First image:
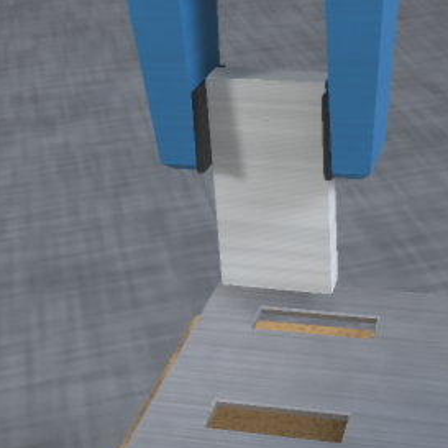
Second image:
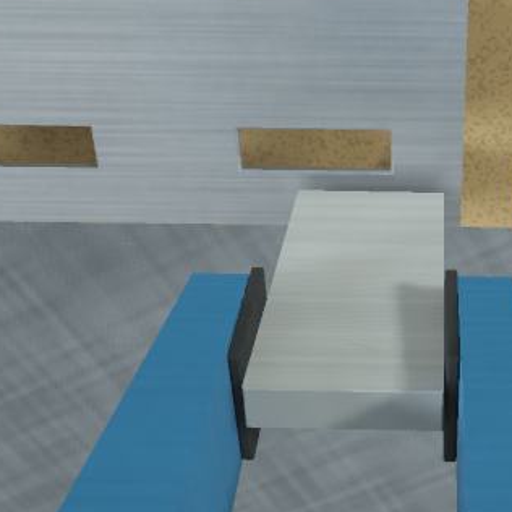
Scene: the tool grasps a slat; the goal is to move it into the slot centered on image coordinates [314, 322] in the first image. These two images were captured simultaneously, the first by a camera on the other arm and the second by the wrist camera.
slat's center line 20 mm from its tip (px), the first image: [275, 198]
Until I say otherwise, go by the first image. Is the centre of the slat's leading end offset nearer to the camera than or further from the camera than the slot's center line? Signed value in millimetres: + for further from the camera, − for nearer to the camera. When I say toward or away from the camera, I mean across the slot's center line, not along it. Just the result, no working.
10.6
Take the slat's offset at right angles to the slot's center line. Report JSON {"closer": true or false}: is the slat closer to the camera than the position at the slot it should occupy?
{"closer": false}
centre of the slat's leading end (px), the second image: [371, 207]
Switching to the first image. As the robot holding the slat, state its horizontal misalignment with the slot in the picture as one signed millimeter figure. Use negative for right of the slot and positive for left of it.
+6.7 mm
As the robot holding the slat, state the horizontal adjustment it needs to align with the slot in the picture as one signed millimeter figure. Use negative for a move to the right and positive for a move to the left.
-6.7 mm
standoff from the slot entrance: 3.5 mm
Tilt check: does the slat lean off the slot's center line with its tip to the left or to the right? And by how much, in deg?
1° left
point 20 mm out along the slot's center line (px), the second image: [299, 214]
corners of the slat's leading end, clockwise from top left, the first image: [230, 269], [337, 279], [331, 295], [222, 284]
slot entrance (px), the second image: [315, 151]
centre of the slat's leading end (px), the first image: [279, 282]
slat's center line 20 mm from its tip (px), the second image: [361, 278]
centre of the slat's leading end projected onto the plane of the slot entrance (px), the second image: [372, 196]
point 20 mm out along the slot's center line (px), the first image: [310, 236]
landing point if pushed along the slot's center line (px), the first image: [280, 296]
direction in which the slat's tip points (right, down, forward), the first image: [0.04, 0.91, 0.42]
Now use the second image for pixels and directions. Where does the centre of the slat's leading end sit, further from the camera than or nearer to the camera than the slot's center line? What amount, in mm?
6.6 mm further
